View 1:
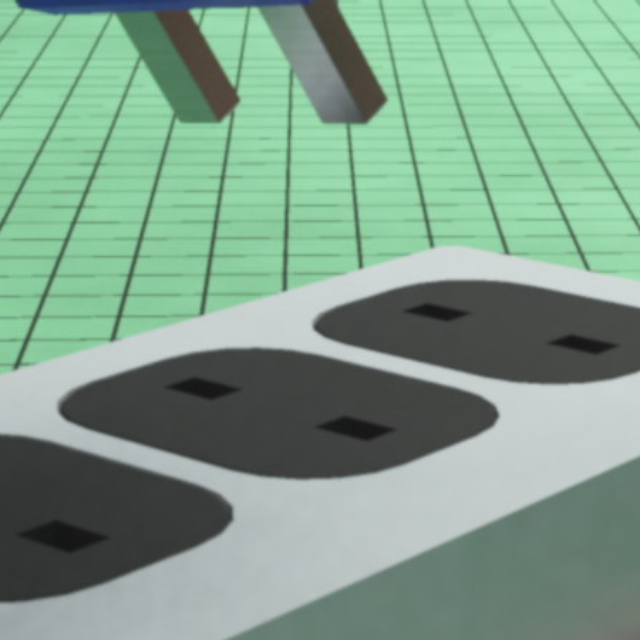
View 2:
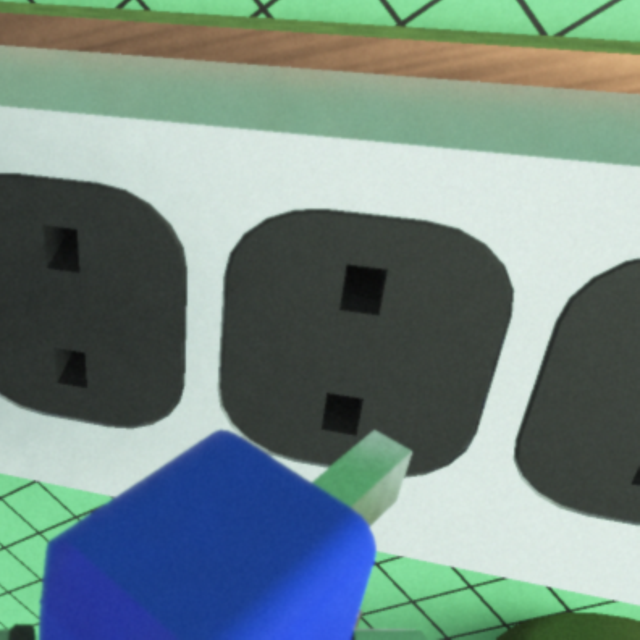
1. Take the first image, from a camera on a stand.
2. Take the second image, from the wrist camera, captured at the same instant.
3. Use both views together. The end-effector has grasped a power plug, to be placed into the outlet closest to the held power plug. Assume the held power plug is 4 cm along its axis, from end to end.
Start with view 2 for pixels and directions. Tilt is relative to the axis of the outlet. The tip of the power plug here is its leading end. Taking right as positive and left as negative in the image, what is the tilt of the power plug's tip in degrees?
28°

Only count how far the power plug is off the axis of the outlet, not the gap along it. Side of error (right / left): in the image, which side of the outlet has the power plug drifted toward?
Right

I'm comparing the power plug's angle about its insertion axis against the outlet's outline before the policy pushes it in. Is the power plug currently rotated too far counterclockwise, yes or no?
No.

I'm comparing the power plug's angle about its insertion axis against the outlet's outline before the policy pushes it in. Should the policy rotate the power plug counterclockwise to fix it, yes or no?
Yes.

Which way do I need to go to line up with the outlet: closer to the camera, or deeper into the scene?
Deeper into the scene.

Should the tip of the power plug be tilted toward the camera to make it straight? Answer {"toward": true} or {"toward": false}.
{"toward": true}

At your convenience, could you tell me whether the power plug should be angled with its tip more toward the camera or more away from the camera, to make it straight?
Toward

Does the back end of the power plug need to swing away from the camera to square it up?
Yes
